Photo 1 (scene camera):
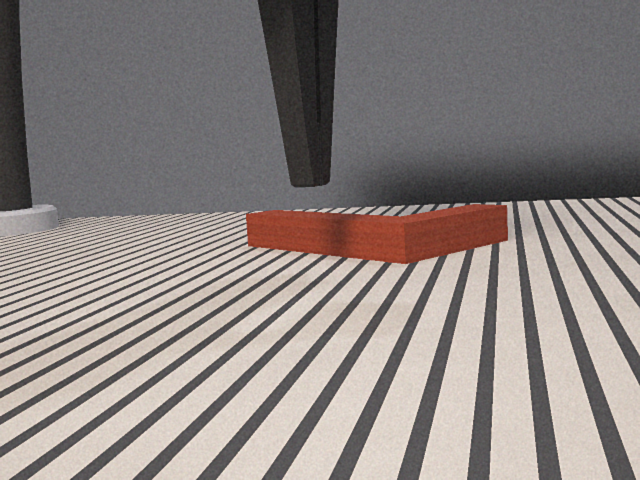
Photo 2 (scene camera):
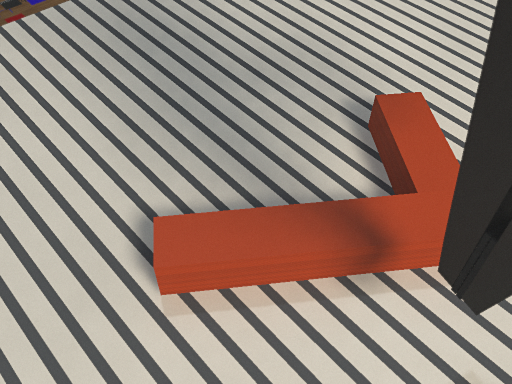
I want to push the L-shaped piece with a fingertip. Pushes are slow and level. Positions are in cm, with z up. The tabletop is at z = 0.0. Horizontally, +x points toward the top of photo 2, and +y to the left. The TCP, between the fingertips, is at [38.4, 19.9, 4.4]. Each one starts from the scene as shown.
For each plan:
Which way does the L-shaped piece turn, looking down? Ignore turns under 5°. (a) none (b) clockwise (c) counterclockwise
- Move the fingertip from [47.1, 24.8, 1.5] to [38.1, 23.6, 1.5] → c
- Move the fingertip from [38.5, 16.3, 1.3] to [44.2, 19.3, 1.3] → c
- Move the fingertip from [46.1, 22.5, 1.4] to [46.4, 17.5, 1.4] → b
